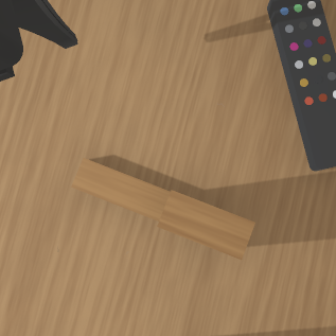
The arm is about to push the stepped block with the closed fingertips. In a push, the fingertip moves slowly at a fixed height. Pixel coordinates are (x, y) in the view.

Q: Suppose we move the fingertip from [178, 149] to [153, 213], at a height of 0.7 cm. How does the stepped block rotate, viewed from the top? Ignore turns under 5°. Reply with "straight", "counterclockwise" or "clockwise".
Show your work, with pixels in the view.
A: In the view, it goes mostly down.
The center of mass is at [187, 215].
The push's line passes left of the center of mass.
Pushing down, left of the center of mass, turns it counterclockwise.
Answer: counterclockwise
